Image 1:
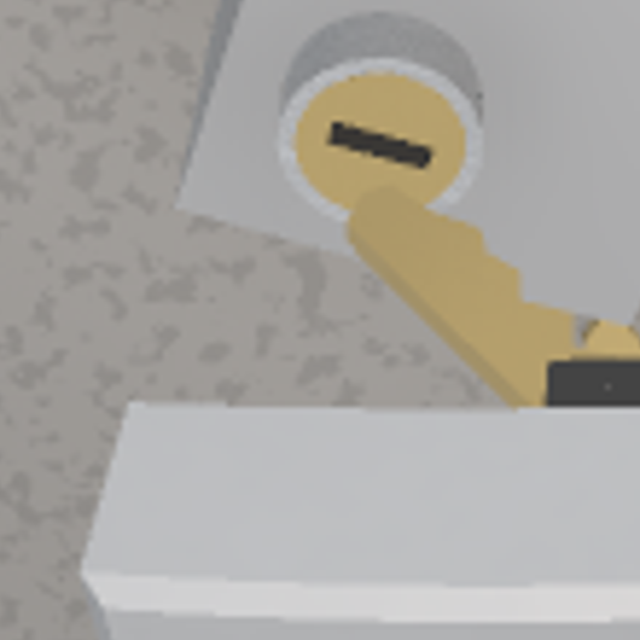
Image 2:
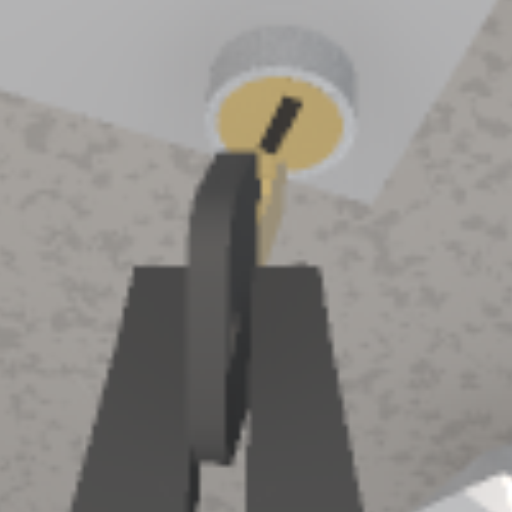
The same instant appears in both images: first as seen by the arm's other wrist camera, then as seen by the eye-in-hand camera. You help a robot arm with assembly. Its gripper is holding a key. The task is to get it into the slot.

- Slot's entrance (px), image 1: (380, 145)
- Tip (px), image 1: (377, 199)
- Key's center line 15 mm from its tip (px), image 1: (469, 285)
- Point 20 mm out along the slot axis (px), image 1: (374, 287)
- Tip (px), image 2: (276, 172)
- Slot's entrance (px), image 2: (279, 125)
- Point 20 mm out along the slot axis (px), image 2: (270, 248)
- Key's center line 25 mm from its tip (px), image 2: (251, 235)
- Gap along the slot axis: 0.81 cm
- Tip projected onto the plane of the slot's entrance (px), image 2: (279, 125)
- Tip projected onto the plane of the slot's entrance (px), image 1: (380, 145)
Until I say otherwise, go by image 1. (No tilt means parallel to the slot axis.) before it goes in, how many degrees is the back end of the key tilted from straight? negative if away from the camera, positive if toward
+6.1°
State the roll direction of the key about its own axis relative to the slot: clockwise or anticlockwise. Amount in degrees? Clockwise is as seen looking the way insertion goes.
Anticlockwise, 21.8 degrees
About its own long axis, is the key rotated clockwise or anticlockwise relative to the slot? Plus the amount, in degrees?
Anticlockwise, 21.8 degrees
